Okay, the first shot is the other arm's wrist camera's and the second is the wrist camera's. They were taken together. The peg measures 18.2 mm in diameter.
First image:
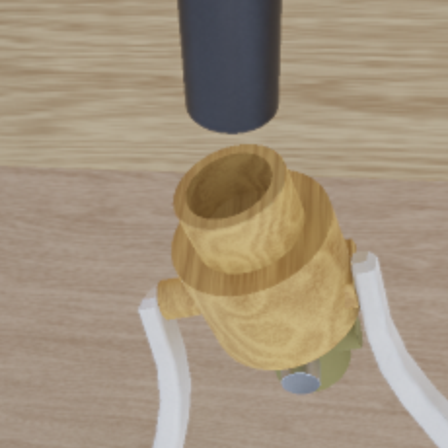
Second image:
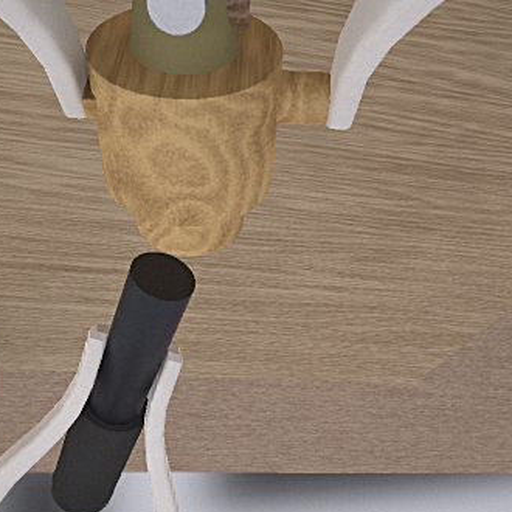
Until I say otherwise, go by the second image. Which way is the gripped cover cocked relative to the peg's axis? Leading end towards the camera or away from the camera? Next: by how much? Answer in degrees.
5° away
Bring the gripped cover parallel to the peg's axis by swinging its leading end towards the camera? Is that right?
Yes
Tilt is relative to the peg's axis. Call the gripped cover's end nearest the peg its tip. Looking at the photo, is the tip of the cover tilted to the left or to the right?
To the right.
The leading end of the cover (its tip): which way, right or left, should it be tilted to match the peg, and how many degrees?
Left, 18°
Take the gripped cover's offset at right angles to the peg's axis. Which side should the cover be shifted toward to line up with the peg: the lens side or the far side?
the far side
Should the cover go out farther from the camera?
Yes
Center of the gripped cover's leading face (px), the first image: (228, 185)
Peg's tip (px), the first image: (232, 102)
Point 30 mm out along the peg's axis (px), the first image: (234, 207)
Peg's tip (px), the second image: (163, 275)
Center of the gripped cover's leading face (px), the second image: (190, 220)
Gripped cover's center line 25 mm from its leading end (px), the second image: (187, 128)
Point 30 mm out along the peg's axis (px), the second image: (197, 187)
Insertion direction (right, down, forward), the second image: [-0.35, 0.59, 0.73]
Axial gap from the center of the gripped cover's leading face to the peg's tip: 21.4 mm
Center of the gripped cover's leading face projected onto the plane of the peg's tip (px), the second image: (166, 280)
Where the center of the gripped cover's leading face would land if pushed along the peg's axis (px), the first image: (226, 107)
